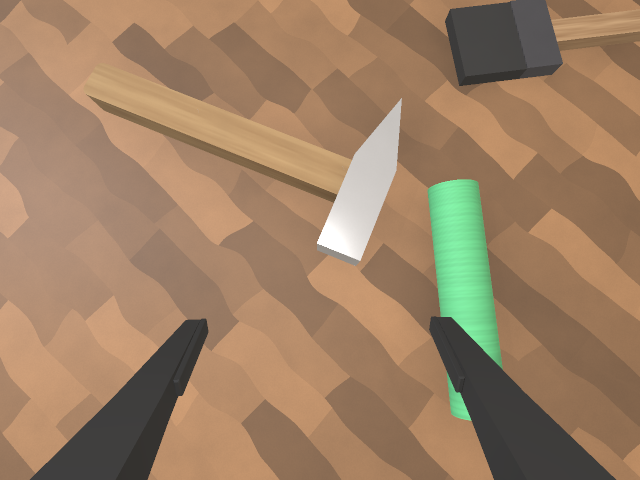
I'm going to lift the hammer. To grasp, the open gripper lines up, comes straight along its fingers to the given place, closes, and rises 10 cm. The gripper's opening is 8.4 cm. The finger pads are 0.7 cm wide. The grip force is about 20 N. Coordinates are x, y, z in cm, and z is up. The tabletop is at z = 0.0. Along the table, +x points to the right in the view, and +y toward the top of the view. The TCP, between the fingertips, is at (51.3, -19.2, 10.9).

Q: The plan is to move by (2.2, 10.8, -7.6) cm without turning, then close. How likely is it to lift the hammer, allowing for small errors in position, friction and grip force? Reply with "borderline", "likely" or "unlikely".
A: unlikely

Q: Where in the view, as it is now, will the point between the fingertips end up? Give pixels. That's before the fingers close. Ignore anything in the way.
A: (353, 143)

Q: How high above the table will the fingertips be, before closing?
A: 3.3 cm
